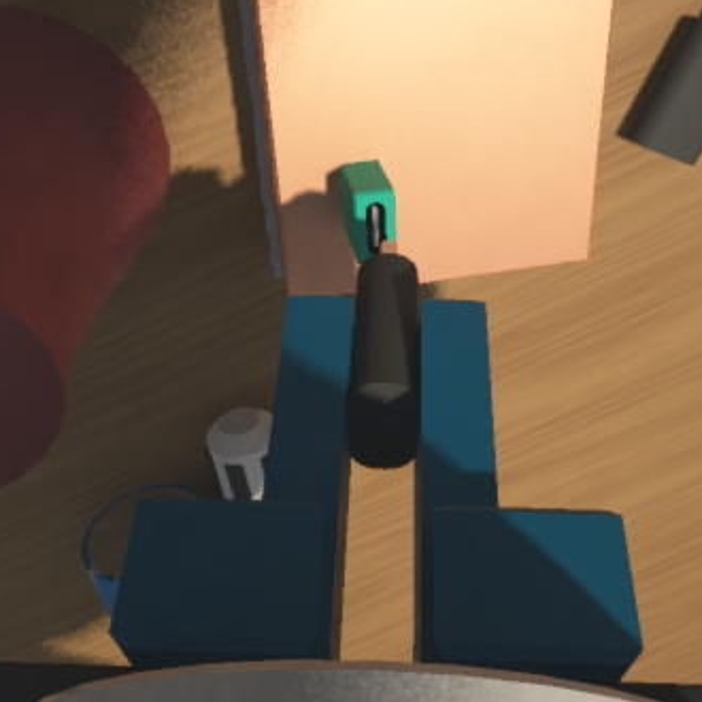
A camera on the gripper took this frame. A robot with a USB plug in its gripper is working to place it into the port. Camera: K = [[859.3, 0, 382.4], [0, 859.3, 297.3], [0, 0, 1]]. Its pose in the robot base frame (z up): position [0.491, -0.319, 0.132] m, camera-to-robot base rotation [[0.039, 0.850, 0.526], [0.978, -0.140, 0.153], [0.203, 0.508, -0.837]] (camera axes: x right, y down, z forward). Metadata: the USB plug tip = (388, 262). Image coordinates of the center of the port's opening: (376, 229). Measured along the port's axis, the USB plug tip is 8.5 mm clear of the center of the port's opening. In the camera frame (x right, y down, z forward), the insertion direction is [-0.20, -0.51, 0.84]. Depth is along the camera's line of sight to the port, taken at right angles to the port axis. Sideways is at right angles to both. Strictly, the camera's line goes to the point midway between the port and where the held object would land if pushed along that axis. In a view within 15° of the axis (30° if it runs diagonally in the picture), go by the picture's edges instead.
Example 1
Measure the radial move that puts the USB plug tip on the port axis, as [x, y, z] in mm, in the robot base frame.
[-1.0, 0.0, 0.0]

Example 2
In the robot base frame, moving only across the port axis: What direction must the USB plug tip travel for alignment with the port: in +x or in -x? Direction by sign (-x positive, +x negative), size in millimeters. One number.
1.0

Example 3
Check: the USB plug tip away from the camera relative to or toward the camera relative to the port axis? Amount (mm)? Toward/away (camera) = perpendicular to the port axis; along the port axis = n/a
Away, 1.0 mm

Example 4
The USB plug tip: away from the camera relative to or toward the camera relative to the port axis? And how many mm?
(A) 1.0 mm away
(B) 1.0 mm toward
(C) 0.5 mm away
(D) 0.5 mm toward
A

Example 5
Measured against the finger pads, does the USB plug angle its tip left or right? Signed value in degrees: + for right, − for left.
0

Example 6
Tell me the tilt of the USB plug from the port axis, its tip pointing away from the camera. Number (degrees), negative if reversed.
-4

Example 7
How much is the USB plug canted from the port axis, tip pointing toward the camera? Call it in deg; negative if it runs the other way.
4

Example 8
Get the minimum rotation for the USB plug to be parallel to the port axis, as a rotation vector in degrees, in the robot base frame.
[-14, -9, 0]

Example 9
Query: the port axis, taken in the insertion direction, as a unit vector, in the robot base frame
[0.00, 0.00, -1.00]

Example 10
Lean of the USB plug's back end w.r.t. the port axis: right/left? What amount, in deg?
Left, 16 deg

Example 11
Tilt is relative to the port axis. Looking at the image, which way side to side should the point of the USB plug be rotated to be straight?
Left
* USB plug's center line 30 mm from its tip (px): (383, 425)
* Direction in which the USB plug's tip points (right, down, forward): [0.03, -0.65, 0.76]
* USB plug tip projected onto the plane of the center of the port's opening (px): (376, 235)
